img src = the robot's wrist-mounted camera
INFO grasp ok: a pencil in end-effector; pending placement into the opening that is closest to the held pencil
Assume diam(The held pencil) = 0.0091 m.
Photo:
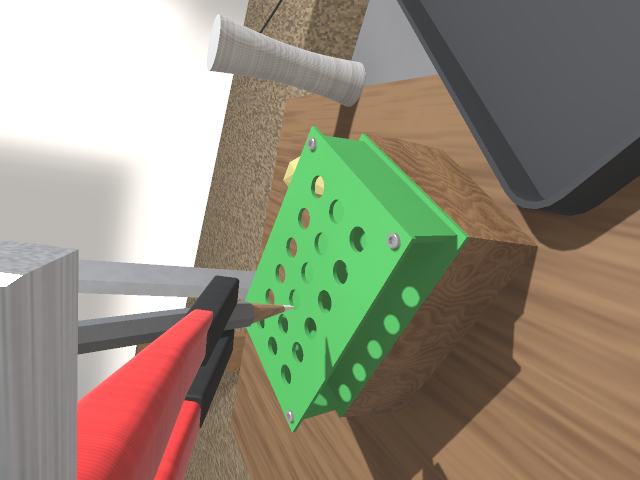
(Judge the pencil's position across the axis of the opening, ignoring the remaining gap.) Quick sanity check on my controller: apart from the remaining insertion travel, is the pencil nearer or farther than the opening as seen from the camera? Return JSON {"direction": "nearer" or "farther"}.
{"direction": "nearer"}

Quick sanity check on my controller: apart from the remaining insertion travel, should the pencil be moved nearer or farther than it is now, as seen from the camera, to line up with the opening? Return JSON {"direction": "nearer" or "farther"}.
{"direction": "farther"}

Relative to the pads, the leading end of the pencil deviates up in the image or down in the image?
Down

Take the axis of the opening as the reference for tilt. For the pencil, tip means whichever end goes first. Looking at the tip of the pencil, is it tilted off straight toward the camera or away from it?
Away

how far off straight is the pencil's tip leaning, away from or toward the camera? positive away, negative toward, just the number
+7.6°
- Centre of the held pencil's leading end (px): [293, 307]
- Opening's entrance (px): [324, 301]
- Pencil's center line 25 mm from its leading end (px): [237, 315]
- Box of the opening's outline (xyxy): [317, 290, 331, 313]
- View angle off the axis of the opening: 55.4°
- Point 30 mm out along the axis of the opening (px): [258, 309]
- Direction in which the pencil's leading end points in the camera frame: [0.74, -0.01, 0.67]
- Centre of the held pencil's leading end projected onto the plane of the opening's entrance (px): [326, 303]
